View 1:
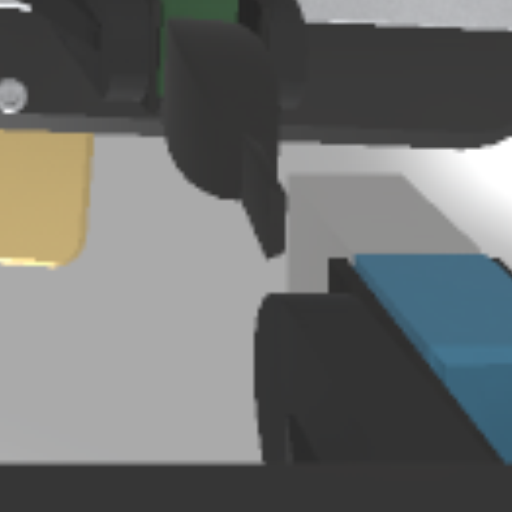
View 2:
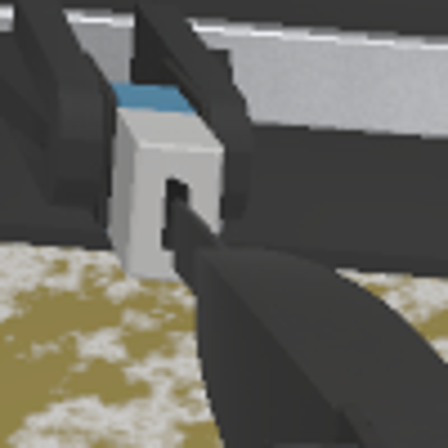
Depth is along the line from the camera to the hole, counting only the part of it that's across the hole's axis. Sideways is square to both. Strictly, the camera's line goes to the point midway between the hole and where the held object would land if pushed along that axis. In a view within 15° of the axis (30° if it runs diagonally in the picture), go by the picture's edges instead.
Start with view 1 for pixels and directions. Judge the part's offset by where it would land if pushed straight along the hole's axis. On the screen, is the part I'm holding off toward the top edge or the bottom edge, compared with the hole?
bottom
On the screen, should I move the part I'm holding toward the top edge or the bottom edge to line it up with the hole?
top
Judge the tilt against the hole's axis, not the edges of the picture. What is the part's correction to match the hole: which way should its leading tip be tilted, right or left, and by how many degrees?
Right, 6 degrees
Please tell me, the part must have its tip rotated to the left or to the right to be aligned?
To the right.
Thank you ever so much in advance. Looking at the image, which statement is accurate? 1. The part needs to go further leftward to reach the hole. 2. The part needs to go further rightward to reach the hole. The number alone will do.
2
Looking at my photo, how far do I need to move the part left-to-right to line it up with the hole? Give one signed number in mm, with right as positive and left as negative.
+1.5 mm
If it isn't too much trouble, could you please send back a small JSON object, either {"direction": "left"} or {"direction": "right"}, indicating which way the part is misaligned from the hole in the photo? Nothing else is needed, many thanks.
{"direction": "left"}
